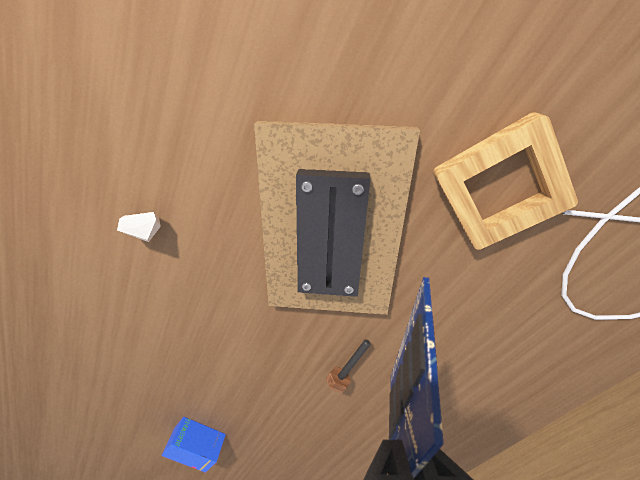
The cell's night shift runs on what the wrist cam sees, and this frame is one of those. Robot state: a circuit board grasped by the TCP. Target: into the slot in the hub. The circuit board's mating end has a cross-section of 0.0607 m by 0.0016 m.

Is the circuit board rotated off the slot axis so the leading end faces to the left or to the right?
right
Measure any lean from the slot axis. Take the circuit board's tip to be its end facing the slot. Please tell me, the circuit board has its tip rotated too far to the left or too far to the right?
Too far to the right.
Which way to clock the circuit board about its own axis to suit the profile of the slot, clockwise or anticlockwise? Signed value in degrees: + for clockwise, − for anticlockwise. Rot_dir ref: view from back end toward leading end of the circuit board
0
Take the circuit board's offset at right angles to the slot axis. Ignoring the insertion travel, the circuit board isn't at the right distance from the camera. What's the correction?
Move it farther from the camera.
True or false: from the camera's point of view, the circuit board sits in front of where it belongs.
True
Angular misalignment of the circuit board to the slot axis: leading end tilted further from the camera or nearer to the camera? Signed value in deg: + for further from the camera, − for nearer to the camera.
-12
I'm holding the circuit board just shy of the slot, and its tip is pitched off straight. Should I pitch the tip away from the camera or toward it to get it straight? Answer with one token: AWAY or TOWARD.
AWAY
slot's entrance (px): (330, 242)
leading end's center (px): (406, 335)
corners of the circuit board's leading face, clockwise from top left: (422, 278), (428, 279), (395, 374), (391, 373)
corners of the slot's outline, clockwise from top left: (329, 186), (336, 187), (331, 287), (325, 287)
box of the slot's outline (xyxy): [325, 186, 336, 287]
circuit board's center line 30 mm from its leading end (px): (407, 434)
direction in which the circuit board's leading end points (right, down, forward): [0.18, -0.67, 0.72]
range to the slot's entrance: 17.0 cm
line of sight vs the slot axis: 31°
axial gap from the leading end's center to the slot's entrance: 67.6 mm
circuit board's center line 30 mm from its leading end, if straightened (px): (423, 424)
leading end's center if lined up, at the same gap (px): (320, 340)
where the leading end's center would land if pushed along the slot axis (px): (386, 236)
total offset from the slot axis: 29.6 mm
